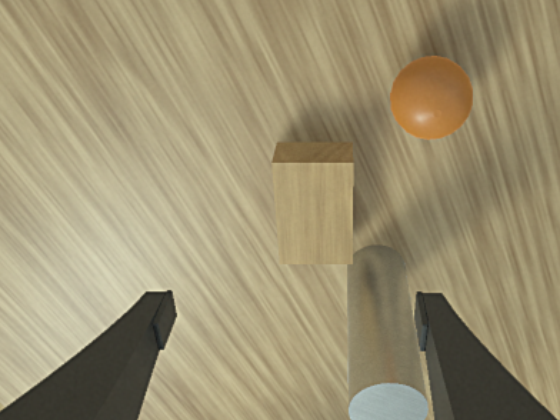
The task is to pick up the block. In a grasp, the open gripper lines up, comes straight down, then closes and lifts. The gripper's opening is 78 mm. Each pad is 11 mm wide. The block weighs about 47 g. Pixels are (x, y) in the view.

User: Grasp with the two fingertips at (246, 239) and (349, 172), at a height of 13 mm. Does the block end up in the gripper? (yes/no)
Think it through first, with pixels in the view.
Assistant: Way in: a finger hits the block at (346, 175).
Answer: no
